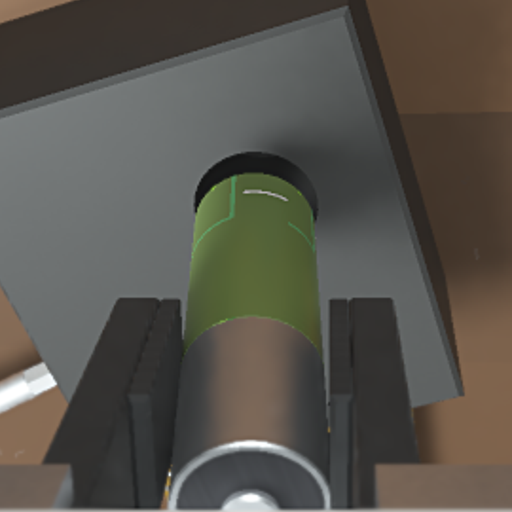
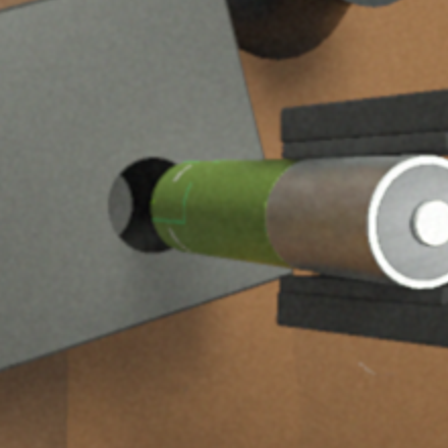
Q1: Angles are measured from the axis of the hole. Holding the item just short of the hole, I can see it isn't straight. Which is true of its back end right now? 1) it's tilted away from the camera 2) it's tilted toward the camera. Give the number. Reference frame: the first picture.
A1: 2
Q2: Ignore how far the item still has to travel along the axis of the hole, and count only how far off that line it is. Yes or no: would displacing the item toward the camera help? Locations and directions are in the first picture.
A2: No
